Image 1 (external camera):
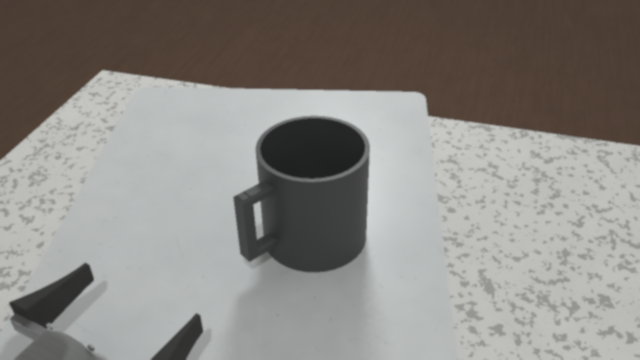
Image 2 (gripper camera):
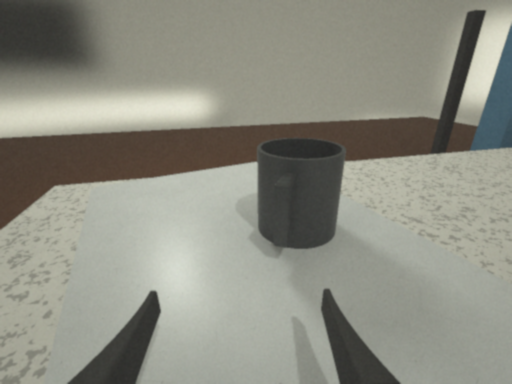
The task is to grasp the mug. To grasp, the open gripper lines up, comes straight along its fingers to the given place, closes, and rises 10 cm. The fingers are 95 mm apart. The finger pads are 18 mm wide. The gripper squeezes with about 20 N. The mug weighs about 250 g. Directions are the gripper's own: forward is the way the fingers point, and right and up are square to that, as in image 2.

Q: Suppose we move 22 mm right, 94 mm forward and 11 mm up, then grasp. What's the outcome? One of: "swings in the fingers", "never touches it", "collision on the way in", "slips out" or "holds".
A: holds

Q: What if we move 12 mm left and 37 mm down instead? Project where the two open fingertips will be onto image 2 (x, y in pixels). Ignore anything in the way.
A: [149, 344] and [298, 342]

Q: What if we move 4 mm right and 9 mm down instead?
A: [167, 312] and [326, 310]
